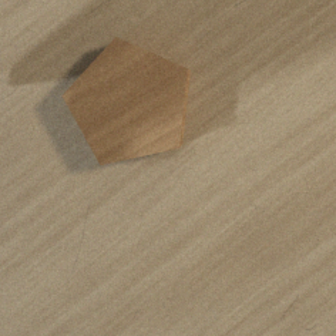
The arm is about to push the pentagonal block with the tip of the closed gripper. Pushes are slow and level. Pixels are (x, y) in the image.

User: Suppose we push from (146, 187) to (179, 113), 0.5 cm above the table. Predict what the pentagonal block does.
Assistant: It slides, and turns counterclockwise by about 35° (seen from above).

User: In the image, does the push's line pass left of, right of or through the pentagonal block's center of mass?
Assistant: Right of it

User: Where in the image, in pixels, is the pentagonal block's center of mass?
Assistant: (132, 102)

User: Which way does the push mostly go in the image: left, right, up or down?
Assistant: up
